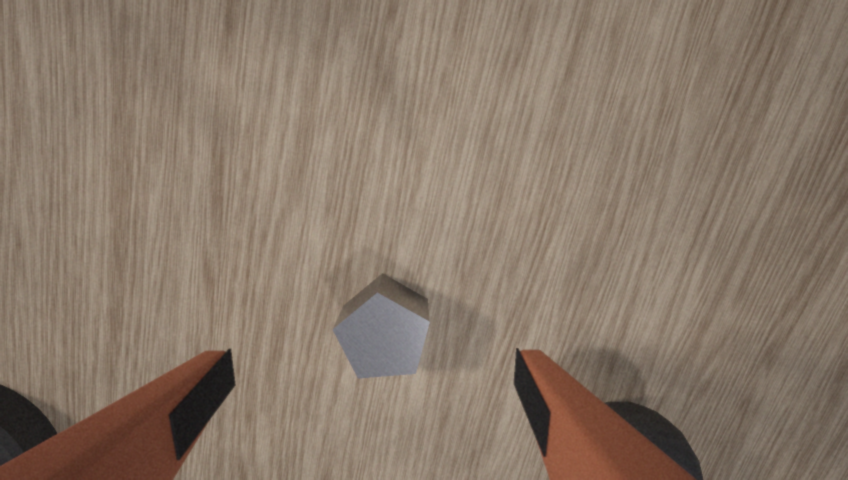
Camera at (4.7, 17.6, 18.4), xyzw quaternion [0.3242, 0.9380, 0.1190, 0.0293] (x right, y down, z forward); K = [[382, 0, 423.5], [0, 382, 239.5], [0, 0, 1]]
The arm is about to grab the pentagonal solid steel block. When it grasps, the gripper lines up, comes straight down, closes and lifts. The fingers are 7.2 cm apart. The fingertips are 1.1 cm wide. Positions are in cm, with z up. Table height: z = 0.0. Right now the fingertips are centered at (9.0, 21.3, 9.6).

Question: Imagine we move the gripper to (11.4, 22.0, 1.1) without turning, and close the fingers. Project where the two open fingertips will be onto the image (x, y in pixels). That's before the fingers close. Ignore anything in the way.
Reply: (289, 306) and (438, 306)

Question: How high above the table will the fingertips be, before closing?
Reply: 1.1 cm

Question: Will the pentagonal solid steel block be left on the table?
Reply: No

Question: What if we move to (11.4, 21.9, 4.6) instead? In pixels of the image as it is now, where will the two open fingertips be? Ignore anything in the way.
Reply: (257, 340) and (440, 340)

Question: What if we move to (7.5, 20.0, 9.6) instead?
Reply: (239, 295) and (534, 295)

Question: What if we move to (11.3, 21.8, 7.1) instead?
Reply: (227, 374) and (445, 373)

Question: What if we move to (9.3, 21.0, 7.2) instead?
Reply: (255, 323) and (481, 323)

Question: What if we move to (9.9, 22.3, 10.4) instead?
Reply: (219, 437) and (514, 434)

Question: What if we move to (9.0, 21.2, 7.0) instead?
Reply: (267, 320) and (490, 319)

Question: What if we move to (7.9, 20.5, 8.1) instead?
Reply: (265, 296) and (516, 296)
